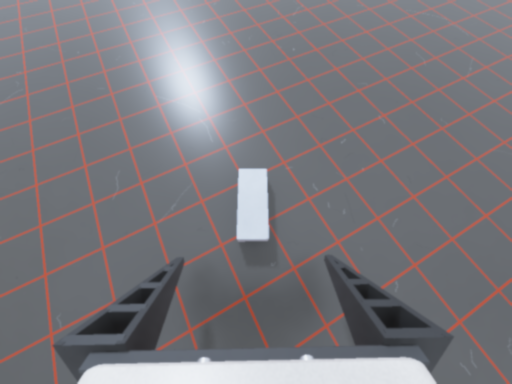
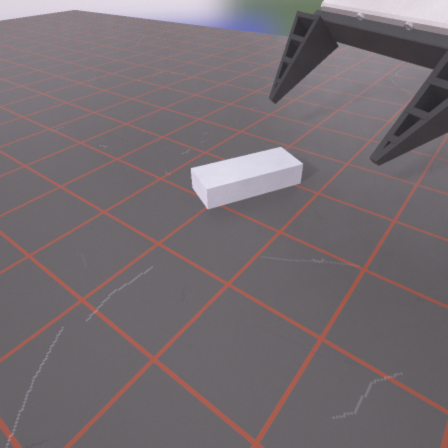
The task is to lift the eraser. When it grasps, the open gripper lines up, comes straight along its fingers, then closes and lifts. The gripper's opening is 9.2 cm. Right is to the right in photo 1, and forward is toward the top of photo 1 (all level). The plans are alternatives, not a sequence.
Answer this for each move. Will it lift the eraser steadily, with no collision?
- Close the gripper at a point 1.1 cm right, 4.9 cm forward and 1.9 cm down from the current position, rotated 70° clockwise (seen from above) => No
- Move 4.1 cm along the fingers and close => No
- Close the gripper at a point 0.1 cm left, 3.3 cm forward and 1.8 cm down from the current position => Yes
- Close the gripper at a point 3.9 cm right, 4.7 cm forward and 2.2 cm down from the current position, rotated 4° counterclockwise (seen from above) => No
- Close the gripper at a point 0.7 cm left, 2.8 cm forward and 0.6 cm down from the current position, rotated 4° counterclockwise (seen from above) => No
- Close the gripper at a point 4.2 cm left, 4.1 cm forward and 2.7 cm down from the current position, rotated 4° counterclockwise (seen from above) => No
